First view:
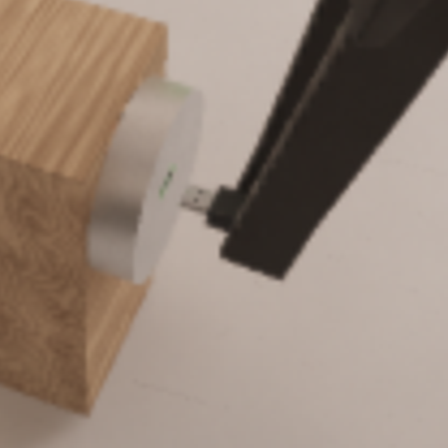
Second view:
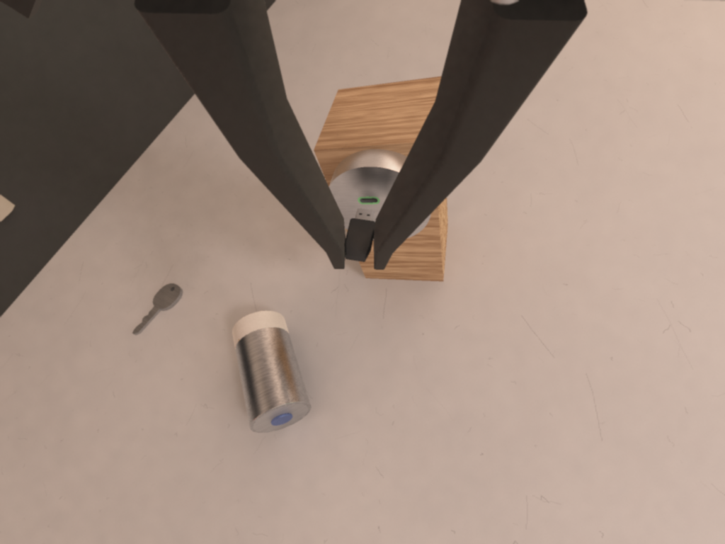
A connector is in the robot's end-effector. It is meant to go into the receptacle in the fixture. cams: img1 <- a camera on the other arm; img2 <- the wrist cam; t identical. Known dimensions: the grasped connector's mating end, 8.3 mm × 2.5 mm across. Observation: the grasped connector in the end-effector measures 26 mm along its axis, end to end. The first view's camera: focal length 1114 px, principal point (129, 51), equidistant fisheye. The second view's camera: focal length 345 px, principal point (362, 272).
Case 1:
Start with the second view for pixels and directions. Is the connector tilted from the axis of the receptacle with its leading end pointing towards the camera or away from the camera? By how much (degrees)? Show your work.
If it were straight, the connector would be seen about 49° from end-on
It's seen about 51° from end-on
Its back end leans 51 - 49 = 2° away from the camera, so its leading end points towards the camera
Final answer: 2° towards
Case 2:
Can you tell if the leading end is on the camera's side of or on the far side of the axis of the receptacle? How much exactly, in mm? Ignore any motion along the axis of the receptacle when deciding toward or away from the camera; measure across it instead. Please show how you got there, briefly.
The second view: leading end at (365, 210), receptacle at (368, 200)
The first view: leading end at (184, 195), receptacle at (166, 182)
Let g be the gap along the axis, d the offset away from the second view's camera, and s the offset to the right in the second view
s ≈ -0.2 mm
In the second view it looks 4.8 mm out along the axis: 0.73 g + 0.68 d = 4.8
In the first view it looks 1.7 mm across the axis (down is positive): 0.87 d - 0.49 s = 1.7
Solving: g = 4.9 mm, d = 1.8 mm
Final answer: 1.8 mm to the far side
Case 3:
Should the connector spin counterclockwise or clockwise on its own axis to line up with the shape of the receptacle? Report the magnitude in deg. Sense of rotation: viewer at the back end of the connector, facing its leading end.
14° counterclockwise
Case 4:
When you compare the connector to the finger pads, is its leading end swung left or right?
right
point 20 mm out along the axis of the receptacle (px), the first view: (246, 206)
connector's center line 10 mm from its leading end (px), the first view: (224, 208)
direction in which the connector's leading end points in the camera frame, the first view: [-0.93, -0.30, 0.21]
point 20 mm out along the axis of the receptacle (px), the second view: (360, 233)
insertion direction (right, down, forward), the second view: [0.19, -0.83, 0.52]
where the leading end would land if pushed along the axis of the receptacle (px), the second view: (367, 202)
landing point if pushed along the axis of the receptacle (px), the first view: (164, 189)
